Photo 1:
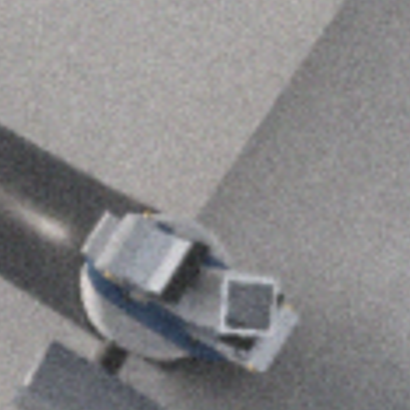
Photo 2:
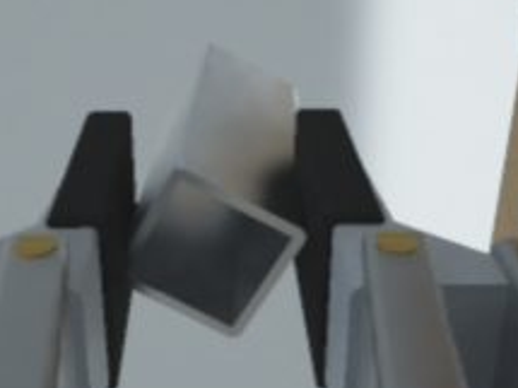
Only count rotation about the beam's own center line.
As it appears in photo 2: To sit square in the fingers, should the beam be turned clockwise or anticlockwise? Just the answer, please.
Anticlockwise
